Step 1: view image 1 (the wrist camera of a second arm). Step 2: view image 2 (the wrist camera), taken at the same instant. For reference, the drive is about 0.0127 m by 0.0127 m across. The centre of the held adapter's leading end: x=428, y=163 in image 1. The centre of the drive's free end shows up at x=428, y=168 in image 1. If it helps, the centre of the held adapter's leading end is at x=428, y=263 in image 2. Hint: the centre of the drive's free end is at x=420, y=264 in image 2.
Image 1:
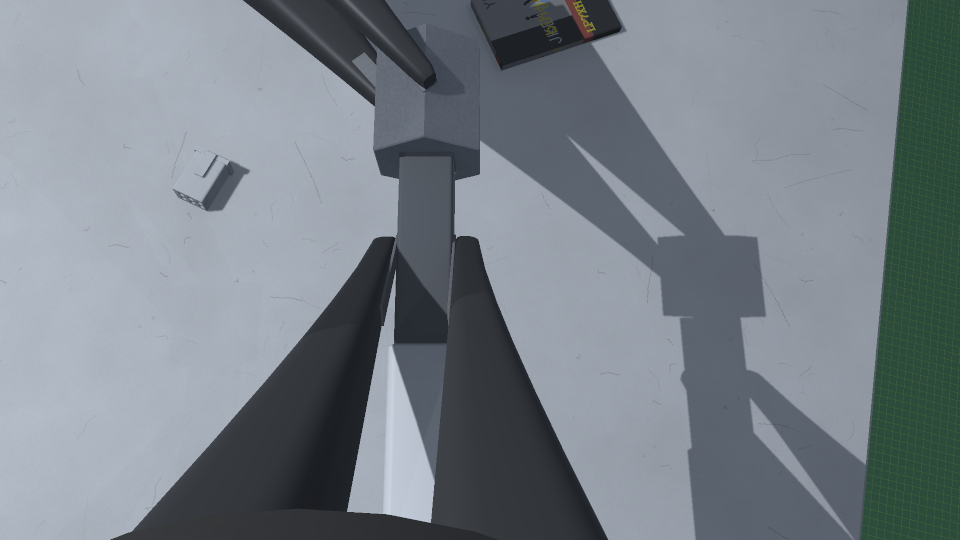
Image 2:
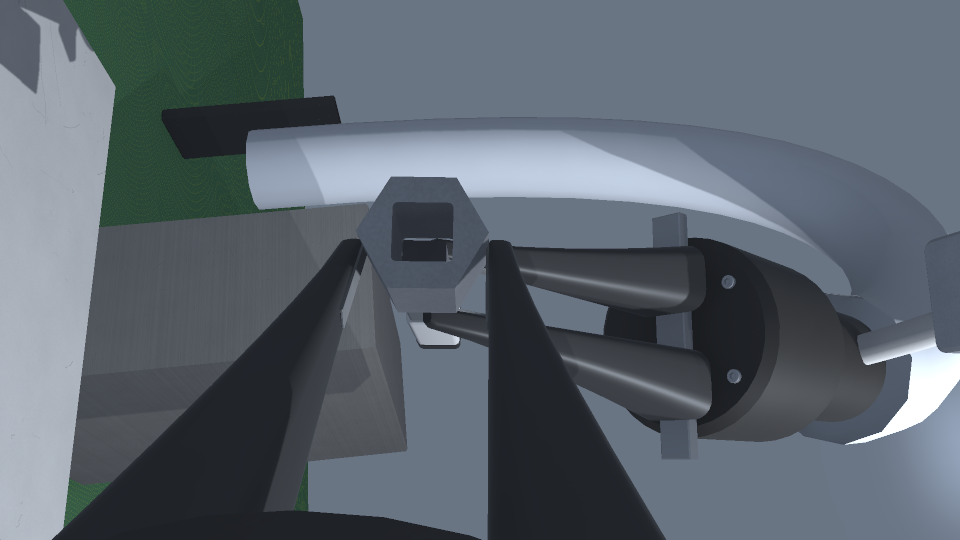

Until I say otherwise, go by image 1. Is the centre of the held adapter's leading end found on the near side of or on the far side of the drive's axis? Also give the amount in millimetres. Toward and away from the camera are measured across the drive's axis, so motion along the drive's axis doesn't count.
Near side, 2.0 mm
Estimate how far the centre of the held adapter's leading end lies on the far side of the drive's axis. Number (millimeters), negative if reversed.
-2.0
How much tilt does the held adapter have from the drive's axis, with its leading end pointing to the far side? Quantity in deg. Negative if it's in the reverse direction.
1.0
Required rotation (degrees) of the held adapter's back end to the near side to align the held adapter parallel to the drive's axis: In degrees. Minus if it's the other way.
-1.0
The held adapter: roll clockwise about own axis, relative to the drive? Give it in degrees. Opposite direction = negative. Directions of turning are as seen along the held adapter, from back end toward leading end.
0.0
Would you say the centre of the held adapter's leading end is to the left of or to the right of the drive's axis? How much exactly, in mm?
0.0 mm
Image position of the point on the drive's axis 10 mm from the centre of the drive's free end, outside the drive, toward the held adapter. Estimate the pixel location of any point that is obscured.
x=428, y=131
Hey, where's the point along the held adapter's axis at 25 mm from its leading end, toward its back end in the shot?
x=429, y=71
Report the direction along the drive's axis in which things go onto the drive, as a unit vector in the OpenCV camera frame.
[0.00, 0.95, -0.32]
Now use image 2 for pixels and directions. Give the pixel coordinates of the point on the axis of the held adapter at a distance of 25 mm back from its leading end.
x=423, y=236
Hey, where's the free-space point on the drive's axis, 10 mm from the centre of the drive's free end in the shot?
x=417, y=255
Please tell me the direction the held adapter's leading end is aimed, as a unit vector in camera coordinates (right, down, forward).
[-0.02, 0.23, 0.97]
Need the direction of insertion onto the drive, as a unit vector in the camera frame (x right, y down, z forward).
[0.00, 0.23, 0.97]
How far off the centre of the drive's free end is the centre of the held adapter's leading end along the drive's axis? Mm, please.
0.4 mm
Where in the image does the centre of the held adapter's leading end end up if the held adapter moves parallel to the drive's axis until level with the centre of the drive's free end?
x=428, y=264
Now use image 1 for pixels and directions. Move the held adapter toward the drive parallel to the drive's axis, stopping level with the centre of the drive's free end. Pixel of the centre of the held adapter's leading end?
x=428, y=164
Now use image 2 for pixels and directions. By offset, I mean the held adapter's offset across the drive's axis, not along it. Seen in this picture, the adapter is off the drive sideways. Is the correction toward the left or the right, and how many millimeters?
Toward the left, 2.0 mm
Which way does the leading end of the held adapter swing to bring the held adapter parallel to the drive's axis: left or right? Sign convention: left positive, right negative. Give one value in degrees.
-1.0
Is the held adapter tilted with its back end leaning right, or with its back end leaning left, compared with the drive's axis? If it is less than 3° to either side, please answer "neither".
neither
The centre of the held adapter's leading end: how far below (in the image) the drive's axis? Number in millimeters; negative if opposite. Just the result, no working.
-0.2
